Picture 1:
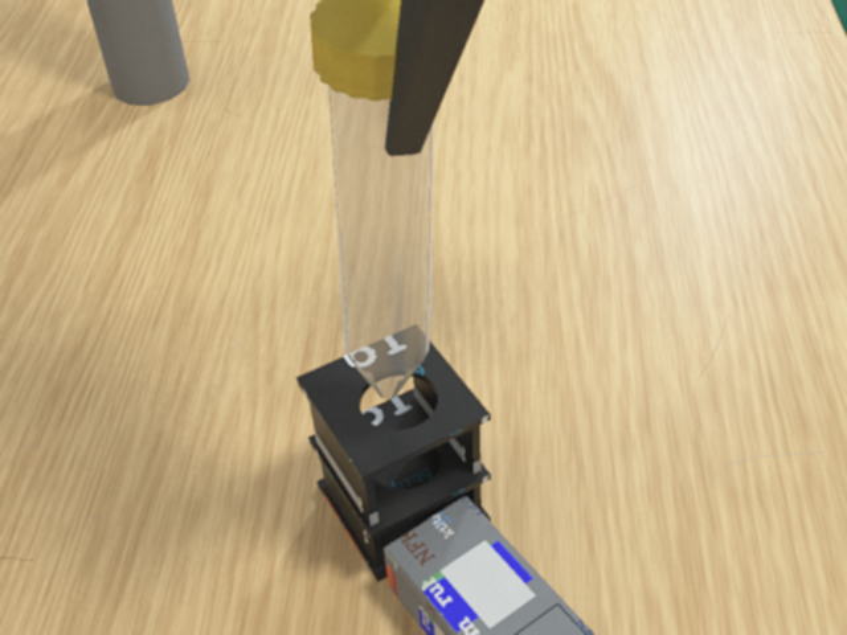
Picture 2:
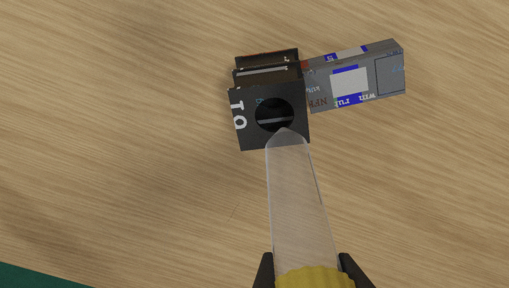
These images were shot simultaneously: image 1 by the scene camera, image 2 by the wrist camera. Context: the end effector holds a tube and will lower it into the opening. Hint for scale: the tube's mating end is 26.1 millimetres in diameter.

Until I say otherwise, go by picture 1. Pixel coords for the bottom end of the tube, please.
[387, 391]
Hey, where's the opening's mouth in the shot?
[398, 399]
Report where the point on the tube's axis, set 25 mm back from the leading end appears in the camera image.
[386, 339]
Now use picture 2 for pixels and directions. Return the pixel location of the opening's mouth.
[274, 115]
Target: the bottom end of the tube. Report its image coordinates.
[283, 131]
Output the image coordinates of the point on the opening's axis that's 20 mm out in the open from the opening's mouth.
[274, 130]
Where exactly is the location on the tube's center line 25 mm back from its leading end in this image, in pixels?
[286, 151]
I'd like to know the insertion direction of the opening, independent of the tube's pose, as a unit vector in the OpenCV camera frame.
[0.03, -0.55, 0.84]
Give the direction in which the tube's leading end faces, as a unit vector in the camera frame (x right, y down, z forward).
[-0.01, -0.51, 0.86]
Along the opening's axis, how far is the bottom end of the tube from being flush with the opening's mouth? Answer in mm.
12.5 mm
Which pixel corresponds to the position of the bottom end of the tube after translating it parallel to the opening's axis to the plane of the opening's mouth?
[282, 122]
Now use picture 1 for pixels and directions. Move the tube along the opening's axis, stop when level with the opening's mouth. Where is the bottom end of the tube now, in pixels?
[390, 416]
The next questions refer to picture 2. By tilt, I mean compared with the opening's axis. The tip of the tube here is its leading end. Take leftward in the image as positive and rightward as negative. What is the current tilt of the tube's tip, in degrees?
3°
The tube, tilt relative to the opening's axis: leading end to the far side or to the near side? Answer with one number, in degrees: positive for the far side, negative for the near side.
3
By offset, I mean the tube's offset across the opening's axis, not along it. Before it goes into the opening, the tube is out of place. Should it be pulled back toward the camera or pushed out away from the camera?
Pulled back
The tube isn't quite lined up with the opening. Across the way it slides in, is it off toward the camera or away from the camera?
away
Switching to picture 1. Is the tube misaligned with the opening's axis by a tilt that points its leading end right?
No
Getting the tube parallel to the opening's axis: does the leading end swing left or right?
Right
